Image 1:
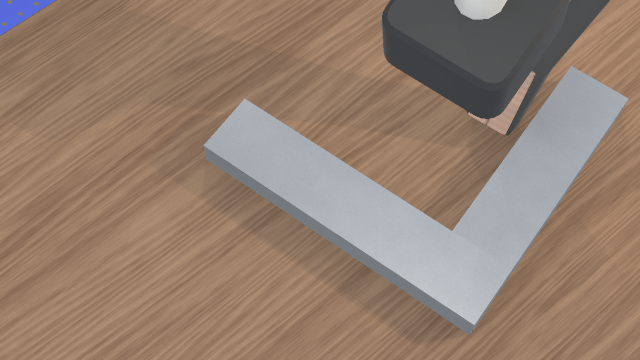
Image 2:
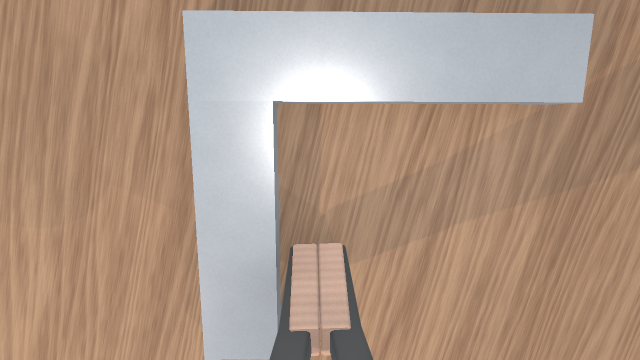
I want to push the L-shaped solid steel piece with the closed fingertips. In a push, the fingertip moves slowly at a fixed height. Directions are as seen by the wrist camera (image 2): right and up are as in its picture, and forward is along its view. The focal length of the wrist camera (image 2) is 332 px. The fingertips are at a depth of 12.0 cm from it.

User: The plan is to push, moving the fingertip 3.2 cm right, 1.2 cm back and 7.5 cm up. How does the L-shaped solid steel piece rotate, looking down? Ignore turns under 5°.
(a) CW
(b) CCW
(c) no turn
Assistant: b
